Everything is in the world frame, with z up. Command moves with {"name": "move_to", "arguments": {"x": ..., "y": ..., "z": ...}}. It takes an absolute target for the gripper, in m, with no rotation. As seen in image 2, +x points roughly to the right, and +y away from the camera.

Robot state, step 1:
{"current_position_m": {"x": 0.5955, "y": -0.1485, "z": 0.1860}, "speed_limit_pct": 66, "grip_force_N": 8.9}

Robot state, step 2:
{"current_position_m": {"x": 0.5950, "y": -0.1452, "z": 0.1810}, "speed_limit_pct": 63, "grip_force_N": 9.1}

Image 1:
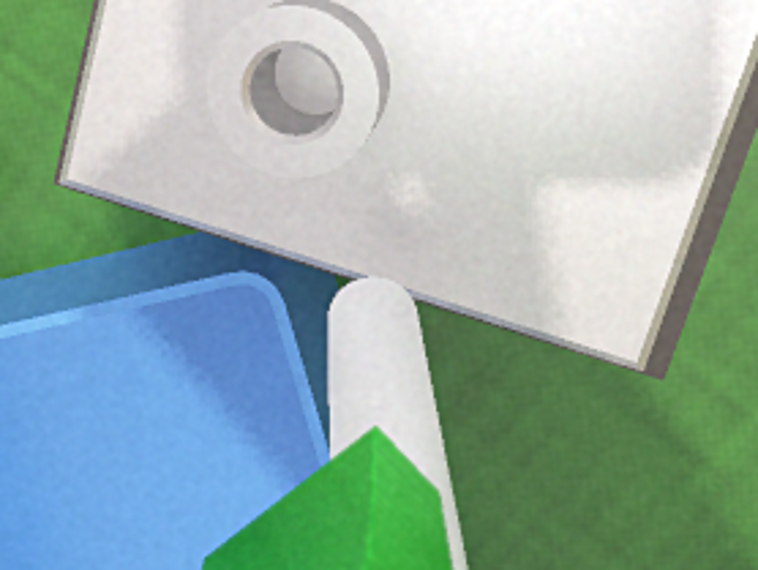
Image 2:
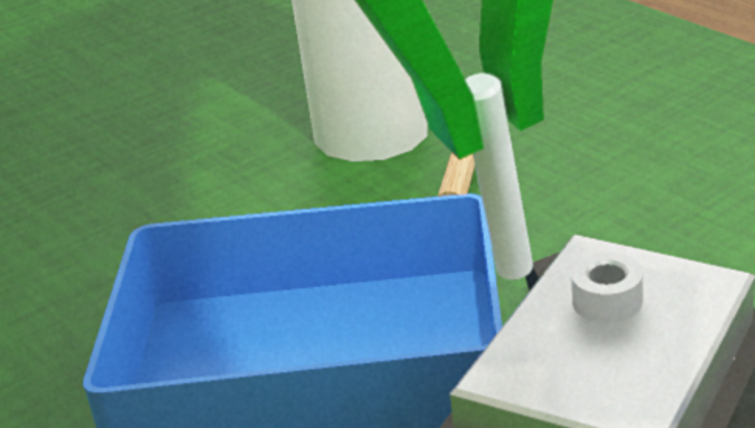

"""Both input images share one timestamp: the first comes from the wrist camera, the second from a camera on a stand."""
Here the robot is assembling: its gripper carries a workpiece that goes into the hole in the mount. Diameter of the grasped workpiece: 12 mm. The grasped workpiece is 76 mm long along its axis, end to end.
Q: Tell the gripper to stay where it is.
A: {"name": "move_to", "arguments": {"x": 0.5950, "y": -0.1452, "z": 0.1810}}
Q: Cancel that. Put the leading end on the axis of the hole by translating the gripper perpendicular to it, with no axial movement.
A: {"name": "move_to", "arguments": {"x": 0.6246, "y": -0.1347, "z": 0.1810}}
